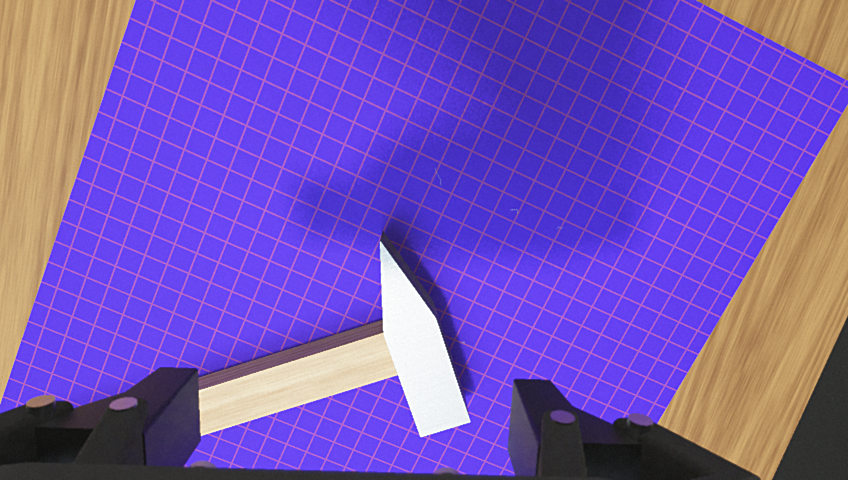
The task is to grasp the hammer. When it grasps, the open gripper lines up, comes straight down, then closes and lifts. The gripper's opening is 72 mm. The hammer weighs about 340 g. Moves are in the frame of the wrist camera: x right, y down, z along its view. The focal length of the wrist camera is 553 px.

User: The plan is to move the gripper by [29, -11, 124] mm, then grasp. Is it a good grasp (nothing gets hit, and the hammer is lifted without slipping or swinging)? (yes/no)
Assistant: yes

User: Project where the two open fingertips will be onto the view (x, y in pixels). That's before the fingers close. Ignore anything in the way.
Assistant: [373, 300] and [530, 306]
